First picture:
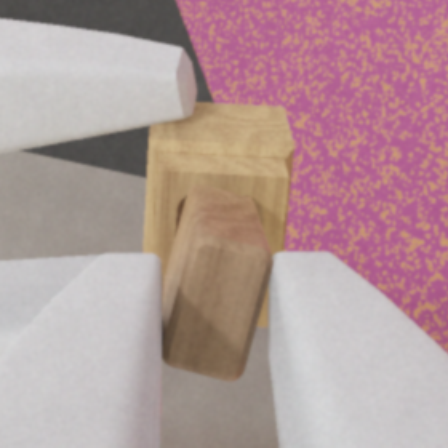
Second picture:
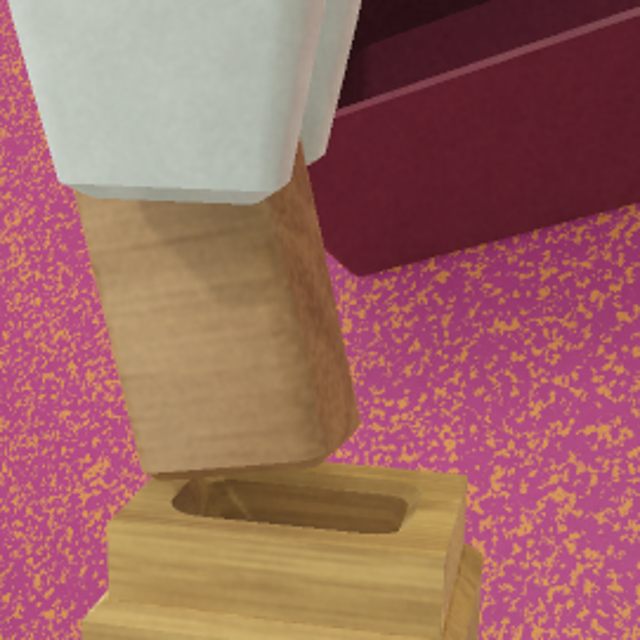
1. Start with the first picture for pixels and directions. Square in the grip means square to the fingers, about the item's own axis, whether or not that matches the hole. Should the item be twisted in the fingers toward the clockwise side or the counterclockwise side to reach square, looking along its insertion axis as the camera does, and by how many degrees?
the counterclockwise side, 16 degrees
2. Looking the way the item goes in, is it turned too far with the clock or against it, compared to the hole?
With it
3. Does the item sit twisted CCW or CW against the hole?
It sits twisted 12° CW.
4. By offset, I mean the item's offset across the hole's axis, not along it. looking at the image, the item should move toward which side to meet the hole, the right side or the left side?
the right side
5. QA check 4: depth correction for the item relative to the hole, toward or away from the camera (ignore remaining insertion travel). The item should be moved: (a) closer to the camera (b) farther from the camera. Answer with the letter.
b
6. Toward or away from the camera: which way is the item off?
Toward the camera
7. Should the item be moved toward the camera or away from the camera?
away from the camera
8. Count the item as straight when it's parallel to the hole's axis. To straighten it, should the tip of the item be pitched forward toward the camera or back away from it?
The tip should be pitched forward toward the camera.
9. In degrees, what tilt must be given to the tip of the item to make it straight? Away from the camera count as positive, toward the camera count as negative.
-14°
